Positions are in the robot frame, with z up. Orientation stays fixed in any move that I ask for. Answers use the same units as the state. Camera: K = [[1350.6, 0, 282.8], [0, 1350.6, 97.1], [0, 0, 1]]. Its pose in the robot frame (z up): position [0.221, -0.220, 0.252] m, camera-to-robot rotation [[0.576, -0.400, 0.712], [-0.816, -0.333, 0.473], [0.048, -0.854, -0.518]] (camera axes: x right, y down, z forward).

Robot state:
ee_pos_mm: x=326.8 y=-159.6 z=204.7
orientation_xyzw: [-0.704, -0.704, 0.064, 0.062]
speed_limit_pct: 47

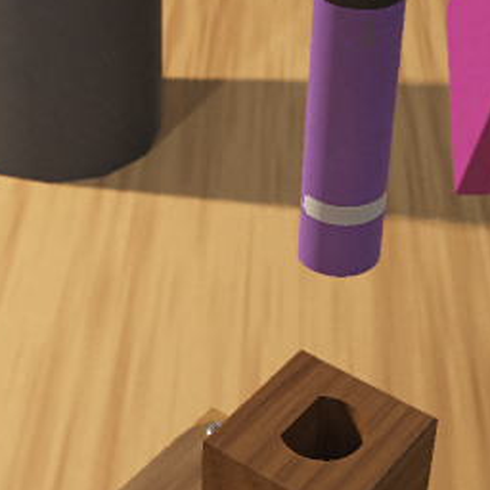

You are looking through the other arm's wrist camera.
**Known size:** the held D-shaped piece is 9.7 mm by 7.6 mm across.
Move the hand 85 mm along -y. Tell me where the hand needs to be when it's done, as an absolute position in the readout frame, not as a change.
x=326.8 y=-244.6 z=204.7
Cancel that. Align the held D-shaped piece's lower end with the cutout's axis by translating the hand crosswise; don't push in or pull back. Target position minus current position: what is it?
x=-0.3 y=-0.2 z=0.0
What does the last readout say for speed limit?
47%
